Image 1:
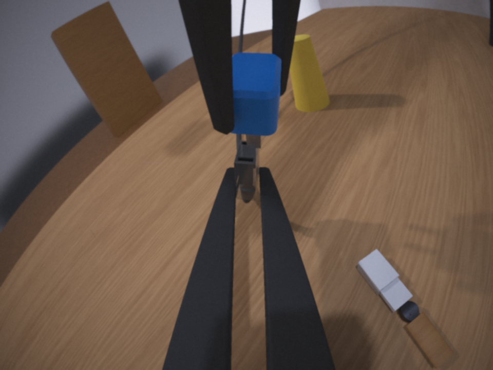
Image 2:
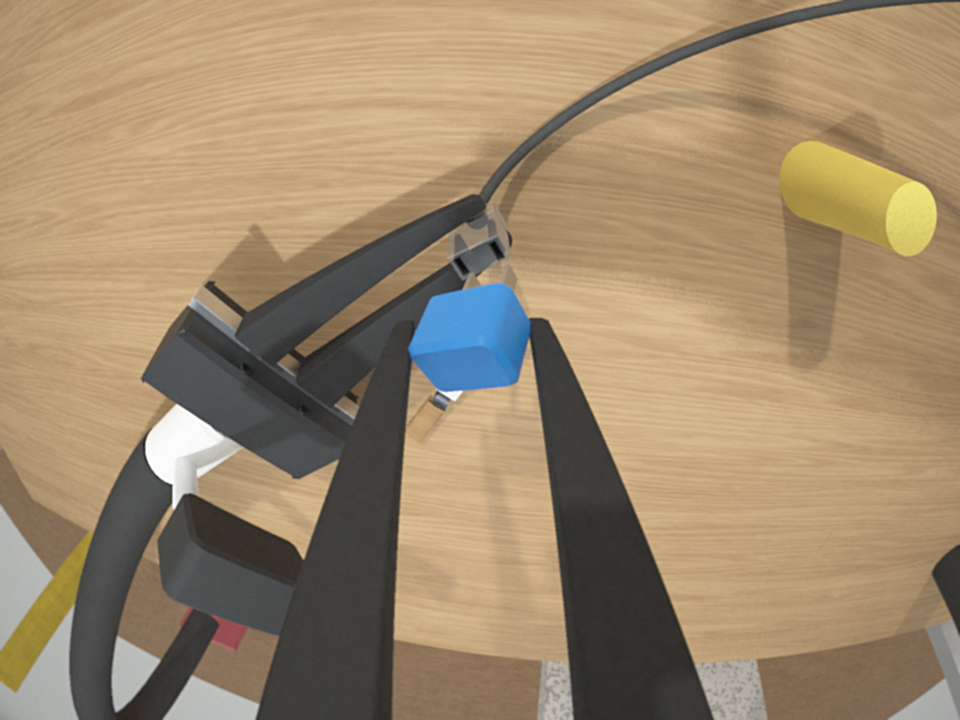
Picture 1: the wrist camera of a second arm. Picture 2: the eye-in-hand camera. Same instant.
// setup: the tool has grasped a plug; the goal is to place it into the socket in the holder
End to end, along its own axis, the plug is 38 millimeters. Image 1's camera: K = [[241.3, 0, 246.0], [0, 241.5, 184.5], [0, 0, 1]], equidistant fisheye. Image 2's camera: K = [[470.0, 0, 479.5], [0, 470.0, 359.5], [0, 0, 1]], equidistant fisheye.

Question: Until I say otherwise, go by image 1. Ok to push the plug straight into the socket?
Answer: No. Swing the plug's rear end 3° right and 17° away from the camera, pivoting on its leading end. Shift the plug 0.40 cm left and 0.25 cm towards the camera. Then slide it straight in.

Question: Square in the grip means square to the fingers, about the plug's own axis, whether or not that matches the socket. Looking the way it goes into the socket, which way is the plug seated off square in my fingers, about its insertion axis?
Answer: Counterclockwise

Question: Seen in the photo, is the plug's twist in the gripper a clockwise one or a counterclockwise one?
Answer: It's a counterclockwise twist.
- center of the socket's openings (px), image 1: [247, 150]
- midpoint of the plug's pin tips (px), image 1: [255, 136]
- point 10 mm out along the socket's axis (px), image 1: [247, 133]
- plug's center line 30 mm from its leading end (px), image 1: [252, 87]
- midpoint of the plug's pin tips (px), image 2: [493, 275]
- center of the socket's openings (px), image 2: [479, 258]
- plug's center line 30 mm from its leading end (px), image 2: [468, 347]
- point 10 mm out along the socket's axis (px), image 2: [480, 276]
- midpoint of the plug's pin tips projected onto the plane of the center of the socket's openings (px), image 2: [492, 263]
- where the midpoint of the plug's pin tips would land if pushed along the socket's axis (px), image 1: [255, 147]

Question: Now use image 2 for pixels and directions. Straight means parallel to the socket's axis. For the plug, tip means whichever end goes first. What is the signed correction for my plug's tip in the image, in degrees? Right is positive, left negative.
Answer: -16°

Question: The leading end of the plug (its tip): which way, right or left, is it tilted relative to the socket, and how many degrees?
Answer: Right, 16°
